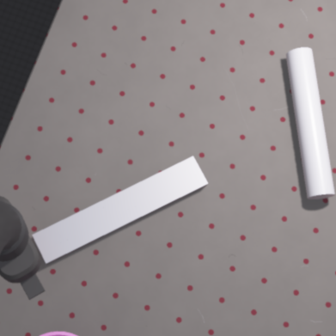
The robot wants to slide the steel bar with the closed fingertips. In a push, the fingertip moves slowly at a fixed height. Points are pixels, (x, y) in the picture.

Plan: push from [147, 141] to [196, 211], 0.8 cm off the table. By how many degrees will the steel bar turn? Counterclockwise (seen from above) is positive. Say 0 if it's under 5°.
-28
